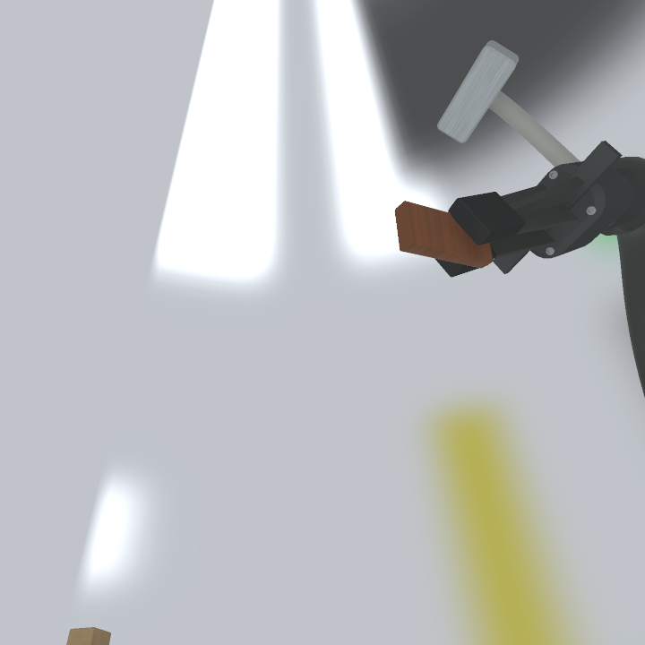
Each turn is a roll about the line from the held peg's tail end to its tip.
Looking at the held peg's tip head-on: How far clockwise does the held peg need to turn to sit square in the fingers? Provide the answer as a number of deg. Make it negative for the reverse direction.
-17
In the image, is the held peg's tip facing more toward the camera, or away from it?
Toward
